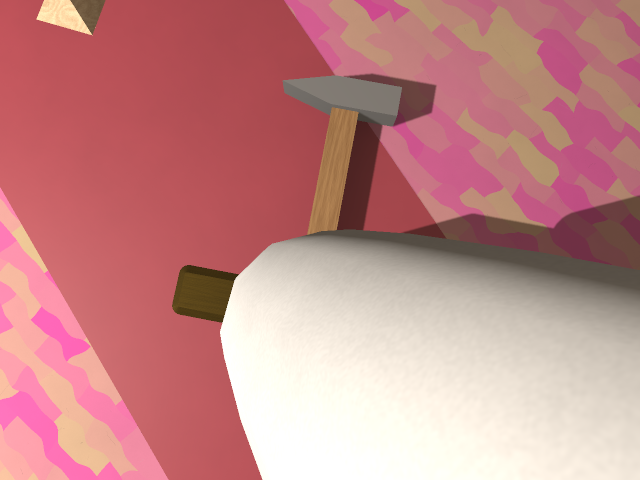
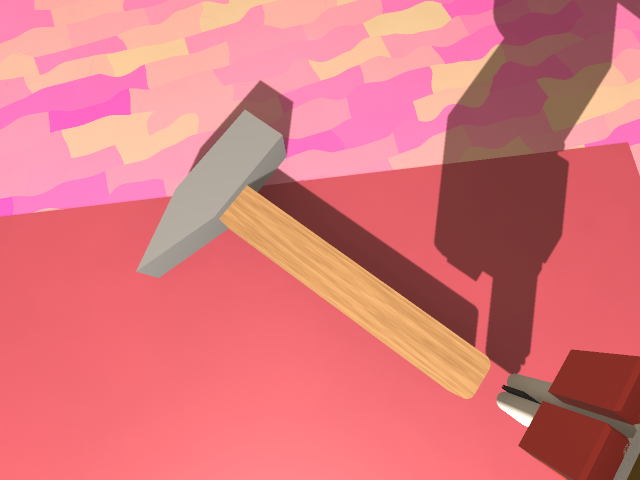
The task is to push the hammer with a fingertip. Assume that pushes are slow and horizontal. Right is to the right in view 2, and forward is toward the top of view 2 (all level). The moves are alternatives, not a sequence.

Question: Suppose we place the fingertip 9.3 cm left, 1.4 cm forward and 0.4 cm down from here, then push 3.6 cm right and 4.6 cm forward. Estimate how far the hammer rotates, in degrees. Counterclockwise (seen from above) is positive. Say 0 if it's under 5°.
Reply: 23

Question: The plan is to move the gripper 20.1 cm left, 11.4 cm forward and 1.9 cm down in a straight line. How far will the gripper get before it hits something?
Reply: About 1.0 cm

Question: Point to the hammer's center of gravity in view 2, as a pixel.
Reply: [232, 196]

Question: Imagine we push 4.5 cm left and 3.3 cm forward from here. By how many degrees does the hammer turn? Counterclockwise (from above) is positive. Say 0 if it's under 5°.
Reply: 0

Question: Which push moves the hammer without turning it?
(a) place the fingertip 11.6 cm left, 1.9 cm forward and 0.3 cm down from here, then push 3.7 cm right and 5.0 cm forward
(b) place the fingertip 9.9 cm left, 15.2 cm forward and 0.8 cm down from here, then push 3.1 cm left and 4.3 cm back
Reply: (b)

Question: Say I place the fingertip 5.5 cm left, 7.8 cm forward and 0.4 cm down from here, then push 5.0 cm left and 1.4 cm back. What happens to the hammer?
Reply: It slides, and turns clockwise by about 25° (seen from above).

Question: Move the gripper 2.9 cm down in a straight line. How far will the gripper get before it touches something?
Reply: About 1.6 cm

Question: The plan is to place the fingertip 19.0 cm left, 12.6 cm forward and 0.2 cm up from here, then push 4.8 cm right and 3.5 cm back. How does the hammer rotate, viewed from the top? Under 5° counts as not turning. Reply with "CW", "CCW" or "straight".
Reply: CCW

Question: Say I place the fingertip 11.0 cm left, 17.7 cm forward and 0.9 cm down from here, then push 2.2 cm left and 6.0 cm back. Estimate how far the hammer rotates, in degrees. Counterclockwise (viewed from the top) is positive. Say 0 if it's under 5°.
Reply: 0

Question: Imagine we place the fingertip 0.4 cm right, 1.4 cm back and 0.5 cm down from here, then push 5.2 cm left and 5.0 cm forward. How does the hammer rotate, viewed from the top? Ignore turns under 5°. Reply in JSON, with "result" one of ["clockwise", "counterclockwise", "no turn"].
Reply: {"result": "no turn"}

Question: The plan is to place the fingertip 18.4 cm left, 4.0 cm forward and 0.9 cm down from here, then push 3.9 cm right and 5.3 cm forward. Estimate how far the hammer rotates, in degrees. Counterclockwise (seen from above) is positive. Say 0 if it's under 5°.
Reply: -11

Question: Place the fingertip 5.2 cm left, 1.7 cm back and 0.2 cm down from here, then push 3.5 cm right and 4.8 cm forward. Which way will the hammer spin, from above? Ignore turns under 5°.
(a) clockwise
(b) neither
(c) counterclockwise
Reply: c
